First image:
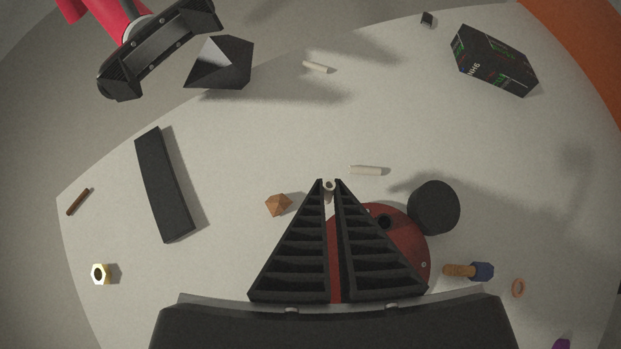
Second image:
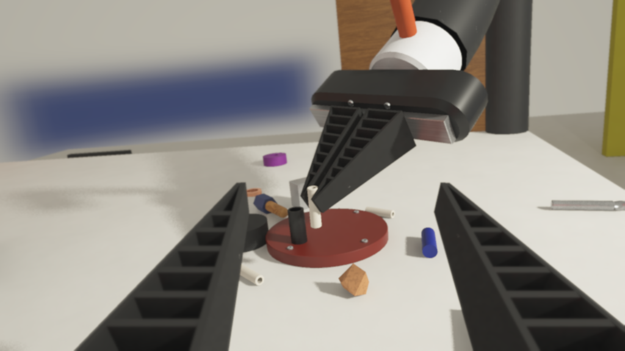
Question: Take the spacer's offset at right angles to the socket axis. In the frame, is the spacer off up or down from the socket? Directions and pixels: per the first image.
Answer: up
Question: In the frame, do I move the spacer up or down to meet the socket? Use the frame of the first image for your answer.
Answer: down
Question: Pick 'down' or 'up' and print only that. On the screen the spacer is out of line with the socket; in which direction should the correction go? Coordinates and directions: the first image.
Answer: down
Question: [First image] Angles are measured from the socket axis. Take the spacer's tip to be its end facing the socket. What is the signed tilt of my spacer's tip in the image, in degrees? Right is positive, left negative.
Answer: 3.6°
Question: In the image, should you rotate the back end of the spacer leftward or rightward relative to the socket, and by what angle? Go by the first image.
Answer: Rightward, 3.6°
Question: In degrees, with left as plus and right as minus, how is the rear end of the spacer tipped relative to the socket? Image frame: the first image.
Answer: +3.6°
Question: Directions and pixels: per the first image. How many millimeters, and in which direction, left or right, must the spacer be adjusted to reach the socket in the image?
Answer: 40.3 mm, right
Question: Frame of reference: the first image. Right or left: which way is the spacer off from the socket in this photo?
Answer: It's off to the left.
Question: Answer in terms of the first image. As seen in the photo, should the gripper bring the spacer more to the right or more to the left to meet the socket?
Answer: It should bring it more to the right.
